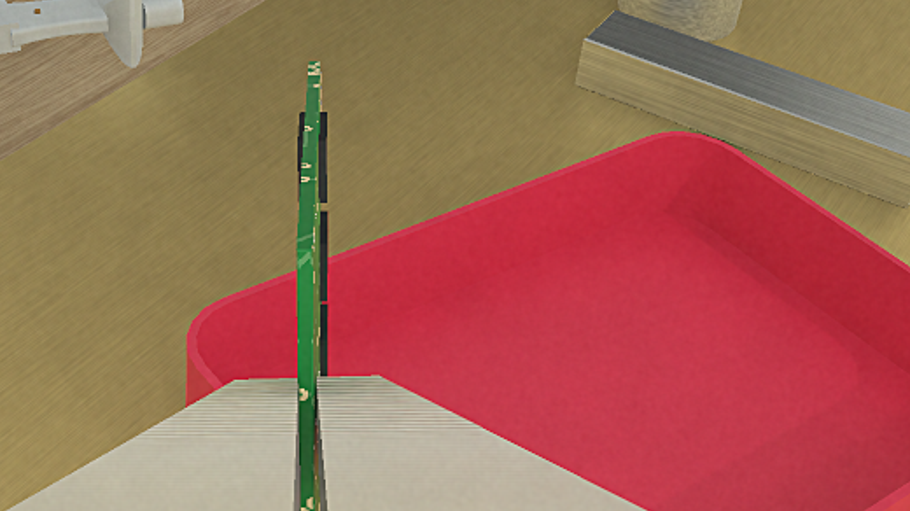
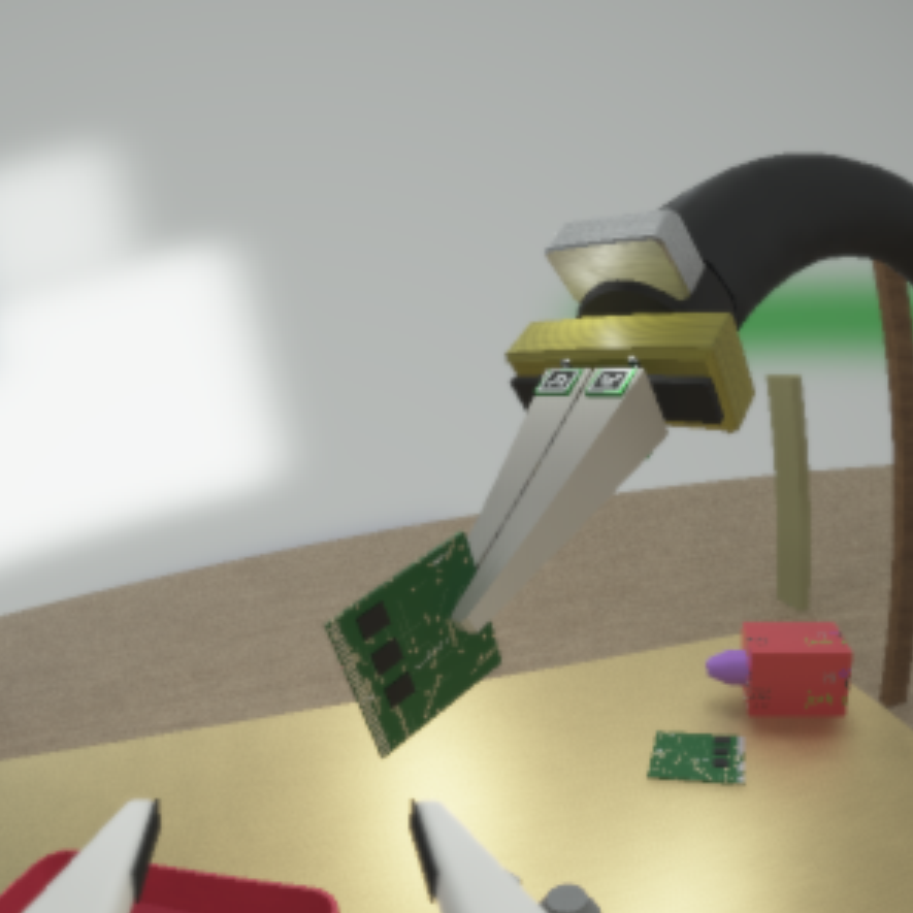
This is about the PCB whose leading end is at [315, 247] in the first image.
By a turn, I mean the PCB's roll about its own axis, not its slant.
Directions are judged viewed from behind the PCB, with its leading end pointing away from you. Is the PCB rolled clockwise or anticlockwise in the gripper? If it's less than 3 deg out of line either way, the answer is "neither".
neither

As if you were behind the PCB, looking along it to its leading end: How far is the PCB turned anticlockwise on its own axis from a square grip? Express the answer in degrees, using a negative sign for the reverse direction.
-1
